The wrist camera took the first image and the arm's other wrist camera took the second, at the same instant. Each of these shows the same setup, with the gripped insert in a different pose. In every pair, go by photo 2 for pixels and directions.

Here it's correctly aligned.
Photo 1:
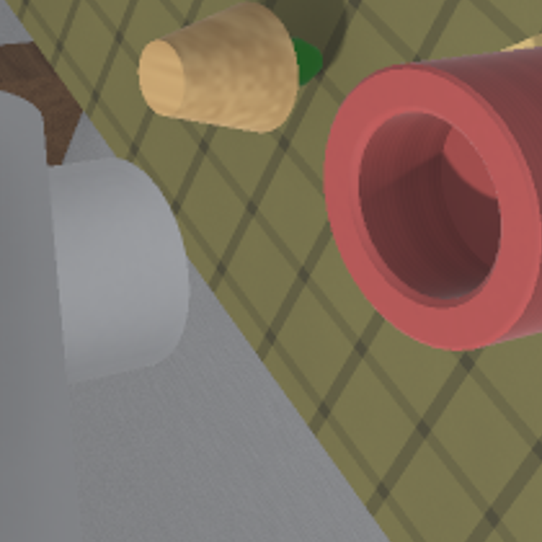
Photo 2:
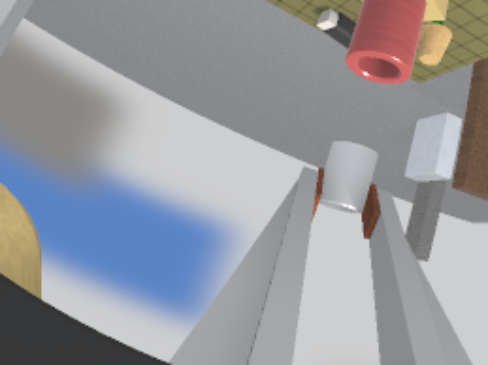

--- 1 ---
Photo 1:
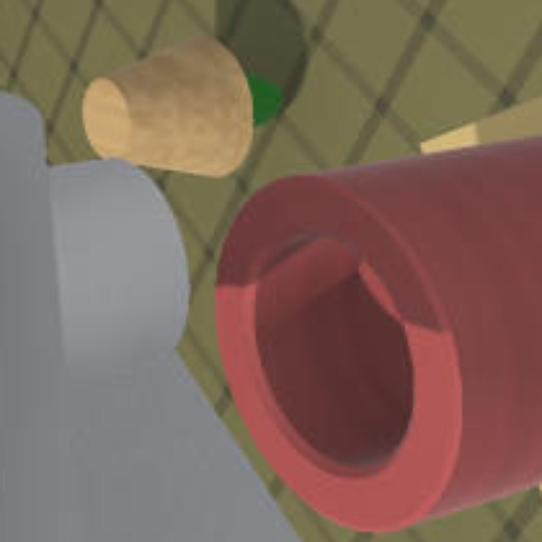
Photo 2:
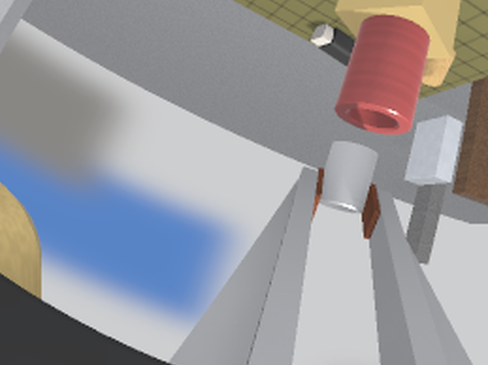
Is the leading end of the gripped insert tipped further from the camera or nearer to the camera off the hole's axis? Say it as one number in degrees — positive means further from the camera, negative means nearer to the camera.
0

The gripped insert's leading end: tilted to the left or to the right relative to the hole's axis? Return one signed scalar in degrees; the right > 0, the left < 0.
0

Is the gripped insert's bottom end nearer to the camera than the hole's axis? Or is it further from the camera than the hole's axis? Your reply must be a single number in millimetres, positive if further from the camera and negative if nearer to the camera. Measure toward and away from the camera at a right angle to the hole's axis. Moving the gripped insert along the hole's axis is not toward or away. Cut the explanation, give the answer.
13.8
